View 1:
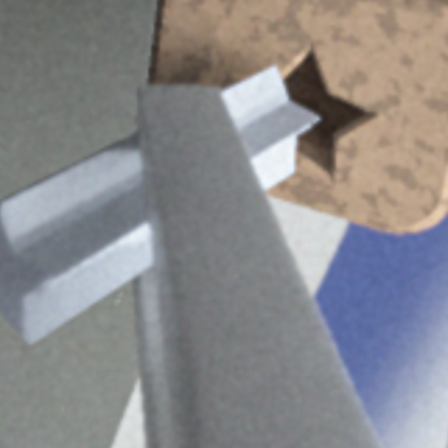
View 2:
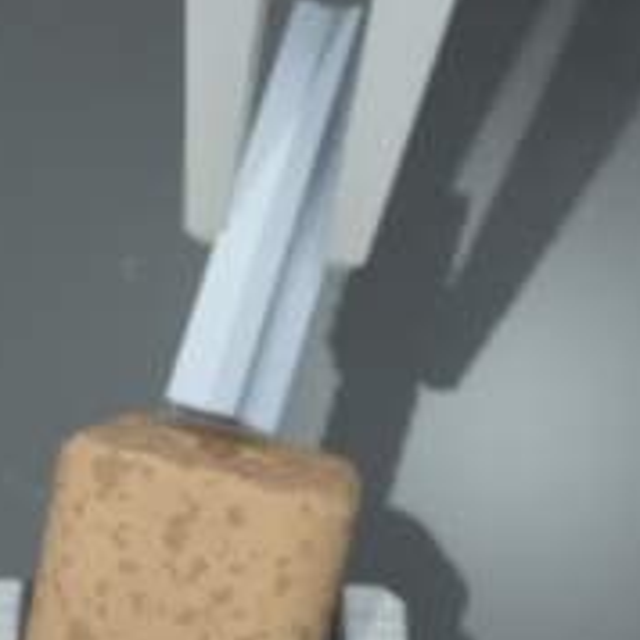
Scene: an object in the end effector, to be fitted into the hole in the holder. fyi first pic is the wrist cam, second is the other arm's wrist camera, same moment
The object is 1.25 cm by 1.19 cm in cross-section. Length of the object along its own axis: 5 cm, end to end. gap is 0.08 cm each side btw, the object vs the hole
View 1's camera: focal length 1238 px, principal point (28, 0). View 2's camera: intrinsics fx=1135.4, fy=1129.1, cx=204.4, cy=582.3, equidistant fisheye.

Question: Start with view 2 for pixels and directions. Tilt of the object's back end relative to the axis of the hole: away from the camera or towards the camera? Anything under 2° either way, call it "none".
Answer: away

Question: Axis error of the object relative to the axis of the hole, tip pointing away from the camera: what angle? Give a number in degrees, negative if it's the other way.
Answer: -11

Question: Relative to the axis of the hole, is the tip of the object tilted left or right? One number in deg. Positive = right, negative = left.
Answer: -5

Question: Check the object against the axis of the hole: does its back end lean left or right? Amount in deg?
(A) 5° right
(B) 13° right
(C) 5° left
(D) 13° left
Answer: A

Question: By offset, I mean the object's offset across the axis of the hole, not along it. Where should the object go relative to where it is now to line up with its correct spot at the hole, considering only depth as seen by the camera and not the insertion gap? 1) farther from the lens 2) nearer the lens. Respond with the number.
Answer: 2
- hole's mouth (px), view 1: (297, 115)
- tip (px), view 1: (270, 118)
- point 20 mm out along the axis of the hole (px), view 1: (245, 190)
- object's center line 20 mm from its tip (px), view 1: (180, 169)
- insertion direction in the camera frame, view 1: [0.45, -0.31, 0.84]
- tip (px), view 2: (214, 417)
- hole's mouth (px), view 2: (205, 443)
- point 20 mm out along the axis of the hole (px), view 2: (244, 263)
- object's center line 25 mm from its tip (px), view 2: (281, 210)
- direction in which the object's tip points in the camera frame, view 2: [-0.30, 0.95, 0.05]
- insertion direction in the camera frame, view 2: [-0.21, 0.95, 0.25]
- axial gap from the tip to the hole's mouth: 3 mm
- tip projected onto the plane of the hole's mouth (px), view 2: (209, 441)
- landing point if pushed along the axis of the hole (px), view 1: (277, 109)

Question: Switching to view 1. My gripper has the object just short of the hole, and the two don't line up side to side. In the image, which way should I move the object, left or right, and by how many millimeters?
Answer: Right, 2 mm
